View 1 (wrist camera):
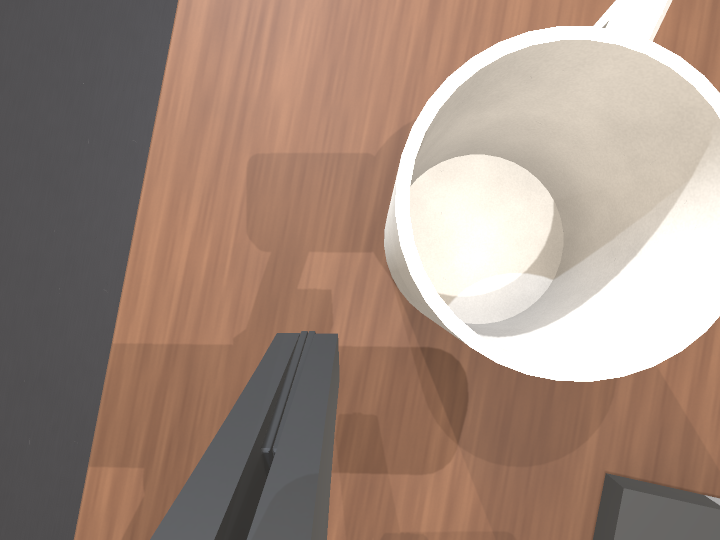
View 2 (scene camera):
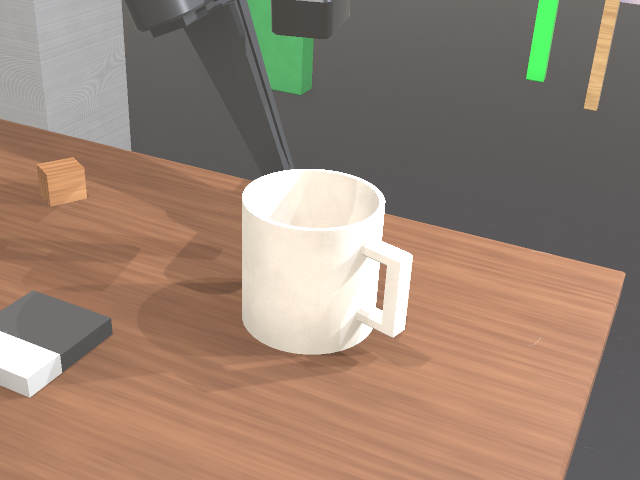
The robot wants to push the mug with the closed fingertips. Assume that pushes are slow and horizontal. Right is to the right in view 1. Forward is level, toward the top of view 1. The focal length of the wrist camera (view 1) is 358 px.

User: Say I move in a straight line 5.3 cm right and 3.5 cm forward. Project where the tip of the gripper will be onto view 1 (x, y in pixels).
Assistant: (484, 238)

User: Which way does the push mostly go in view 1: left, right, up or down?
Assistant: right

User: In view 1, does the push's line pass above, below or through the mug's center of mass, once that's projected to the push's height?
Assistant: Through it

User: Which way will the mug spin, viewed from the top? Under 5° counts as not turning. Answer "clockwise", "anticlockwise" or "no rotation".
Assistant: no rotation

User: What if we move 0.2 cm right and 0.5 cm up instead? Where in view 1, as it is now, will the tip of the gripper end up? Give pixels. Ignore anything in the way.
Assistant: (315, 355)
